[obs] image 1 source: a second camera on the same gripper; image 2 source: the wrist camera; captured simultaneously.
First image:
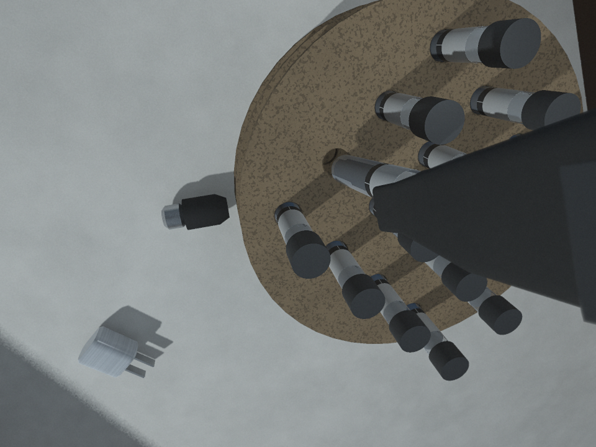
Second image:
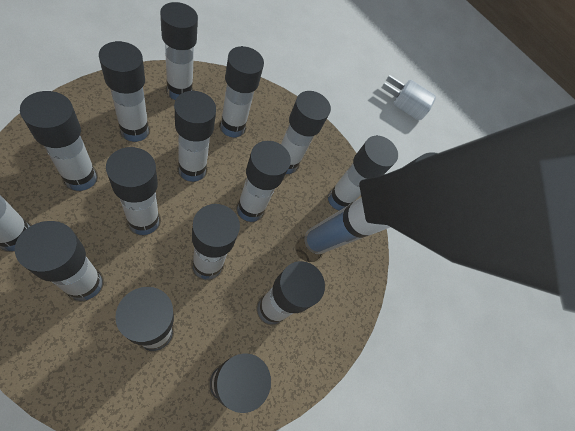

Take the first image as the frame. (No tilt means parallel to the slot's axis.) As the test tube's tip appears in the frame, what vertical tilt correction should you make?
Tip tilted up
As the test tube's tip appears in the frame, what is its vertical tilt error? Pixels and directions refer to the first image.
Tip tilted down
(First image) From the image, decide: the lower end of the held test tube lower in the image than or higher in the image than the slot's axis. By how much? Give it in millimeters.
0.1 mm lower
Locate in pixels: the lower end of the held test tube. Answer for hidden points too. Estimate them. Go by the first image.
[344, 169]
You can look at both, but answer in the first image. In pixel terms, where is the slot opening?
[337, 162]
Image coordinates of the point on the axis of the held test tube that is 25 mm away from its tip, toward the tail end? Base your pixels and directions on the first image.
[361, 174]
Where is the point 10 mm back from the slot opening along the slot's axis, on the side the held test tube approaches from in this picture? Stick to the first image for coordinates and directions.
[342, 167]
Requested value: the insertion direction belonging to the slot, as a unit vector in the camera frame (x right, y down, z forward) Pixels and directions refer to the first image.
[-0.22, -0.41, 0.89]
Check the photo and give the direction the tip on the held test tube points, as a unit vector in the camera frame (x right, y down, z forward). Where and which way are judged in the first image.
[-0.20, -0.25, 0.95]
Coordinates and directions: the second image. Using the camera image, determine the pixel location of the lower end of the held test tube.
[317, 240]
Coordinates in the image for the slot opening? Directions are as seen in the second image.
[309, 248]
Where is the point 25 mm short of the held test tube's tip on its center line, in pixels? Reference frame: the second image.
[335, 231]
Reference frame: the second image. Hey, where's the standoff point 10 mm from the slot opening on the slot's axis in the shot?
[315, 242]
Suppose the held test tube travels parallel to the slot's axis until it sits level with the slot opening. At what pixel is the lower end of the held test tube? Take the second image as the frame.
[309, 248]
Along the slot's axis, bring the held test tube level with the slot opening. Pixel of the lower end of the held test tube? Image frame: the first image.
[337, 162]
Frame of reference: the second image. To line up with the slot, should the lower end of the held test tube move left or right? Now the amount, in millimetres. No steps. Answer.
0.0 mm
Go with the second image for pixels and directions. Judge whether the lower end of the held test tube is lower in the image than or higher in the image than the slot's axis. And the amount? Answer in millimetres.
0.1 mm higher
